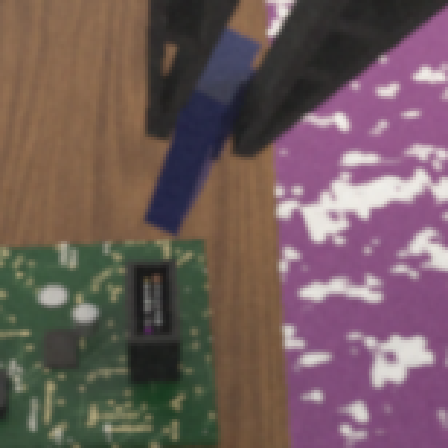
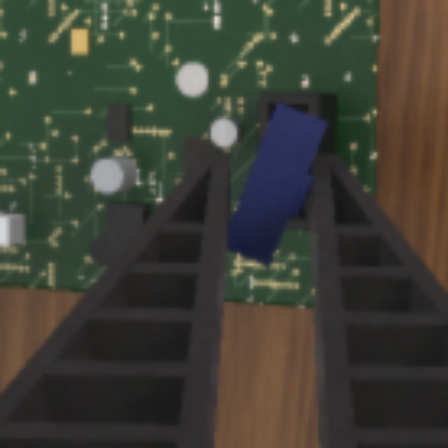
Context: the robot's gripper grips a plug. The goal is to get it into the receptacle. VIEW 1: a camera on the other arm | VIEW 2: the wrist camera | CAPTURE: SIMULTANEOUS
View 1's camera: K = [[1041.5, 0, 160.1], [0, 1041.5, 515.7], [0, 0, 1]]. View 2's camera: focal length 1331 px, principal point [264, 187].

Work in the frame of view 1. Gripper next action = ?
Swing the plug's back end 17.7° left, pivoting on its leading end. Roll it 20.9° counterclockwise, as seen from its back end. Move the plug 5.2 mm left. Then slide it straight in.
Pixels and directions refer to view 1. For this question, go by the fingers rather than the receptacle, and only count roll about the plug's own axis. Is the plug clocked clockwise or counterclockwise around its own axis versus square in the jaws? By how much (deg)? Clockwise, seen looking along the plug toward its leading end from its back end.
20.9° clockwise
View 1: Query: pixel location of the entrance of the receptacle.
[152, 298]
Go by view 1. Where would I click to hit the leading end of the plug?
[175, 200]
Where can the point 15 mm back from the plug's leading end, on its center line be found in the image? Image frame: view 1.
[200, 132]
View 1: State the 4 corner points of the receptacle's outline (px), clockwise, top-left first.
[133, 265], [168, 263], [171, 333], [134, 335]
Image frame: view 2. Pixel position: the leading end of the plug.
[273, 170]
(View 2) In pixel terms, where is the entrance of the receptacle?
[287, 161]
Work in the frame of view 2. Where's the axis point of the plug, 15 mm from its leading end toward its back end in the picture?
[273, 177]
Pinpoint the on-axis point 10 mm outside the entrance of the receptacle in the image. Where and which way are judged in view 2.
[269, 164]
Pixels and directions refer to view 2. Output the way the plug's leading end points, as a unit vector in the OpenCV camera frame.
[0.01, -0.08, 1.00]
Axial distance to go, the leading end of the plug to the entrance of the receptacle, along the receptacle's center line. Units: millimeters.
24.1 mm
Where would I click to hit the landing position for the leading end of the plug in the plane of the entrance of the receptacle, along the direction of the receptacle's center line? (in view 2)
[316, 162]
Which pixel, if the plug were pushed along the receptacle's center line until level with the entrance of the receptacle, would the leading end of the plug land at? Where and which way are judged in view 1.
[178, 297]
